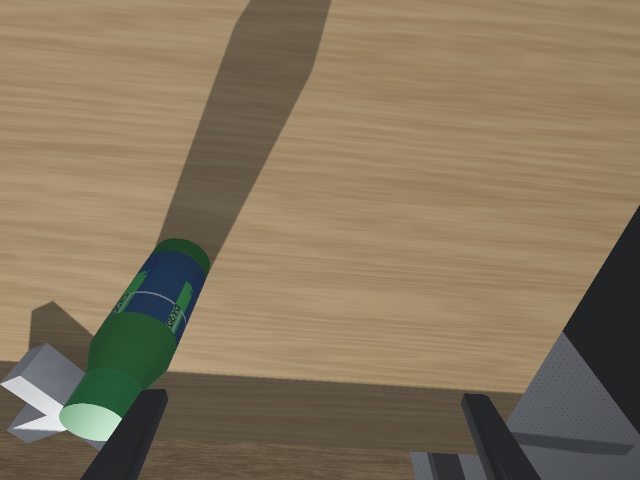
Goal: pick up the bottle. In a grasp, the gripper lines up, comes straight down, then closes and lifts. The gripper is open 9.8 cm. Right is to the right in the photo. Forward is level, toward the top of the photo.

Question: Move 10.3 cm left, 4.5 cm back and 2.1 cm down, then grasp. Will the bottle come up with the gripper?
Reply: Yes.
